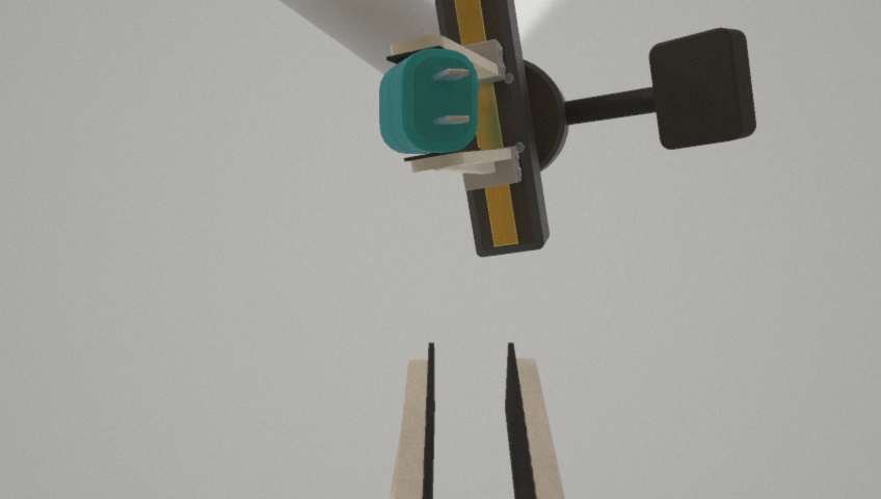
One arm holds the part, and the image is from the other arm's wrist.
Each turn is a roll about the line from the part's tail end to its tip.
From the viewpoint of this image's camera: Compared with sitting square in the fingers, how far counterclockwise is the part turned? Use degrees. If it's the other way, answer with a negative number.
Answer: -9
